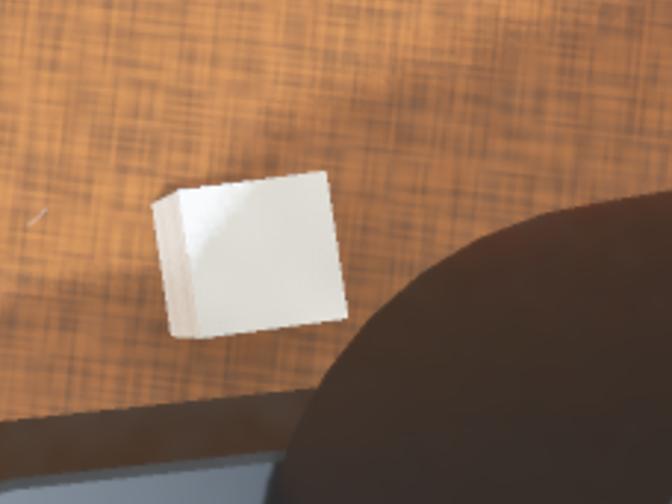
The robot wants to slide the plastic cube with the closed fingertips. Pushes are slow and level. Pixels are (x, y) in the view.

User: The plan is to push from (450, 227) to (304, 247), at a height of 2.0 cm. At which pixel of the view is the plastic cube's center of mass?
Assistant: (244, 257)

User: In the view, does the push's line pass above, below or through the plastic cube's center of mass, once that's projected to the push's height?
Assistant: Through it

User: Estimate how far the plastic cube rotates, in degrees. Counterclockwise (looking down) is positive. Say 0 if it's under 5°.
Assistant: 0
